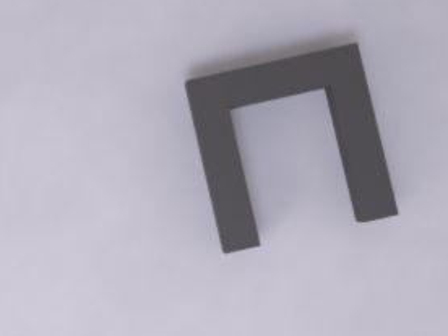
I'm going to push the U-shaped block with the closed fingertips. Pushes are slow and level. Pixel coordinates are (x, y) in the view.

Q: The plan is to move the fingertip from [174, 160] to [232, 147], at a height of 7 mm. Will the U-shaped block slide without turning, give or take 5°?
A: Yes.
